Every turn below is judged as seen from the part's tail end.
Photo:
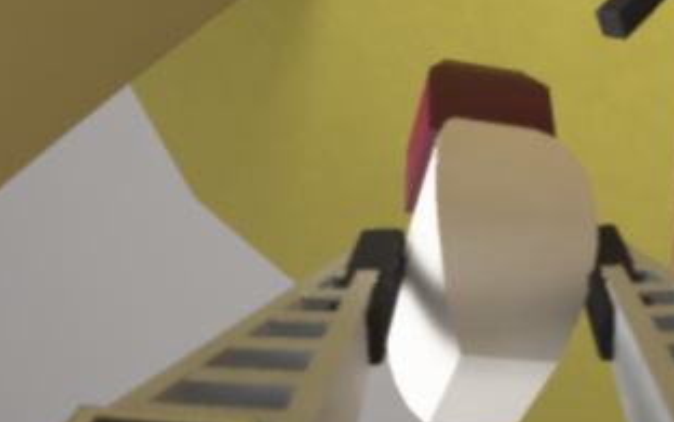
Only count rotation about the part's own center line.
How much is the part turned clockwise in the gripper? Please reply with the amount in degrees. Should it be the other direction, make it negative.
+15

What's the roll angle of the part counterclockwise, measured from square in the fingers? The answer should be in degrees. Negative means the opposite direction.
-15
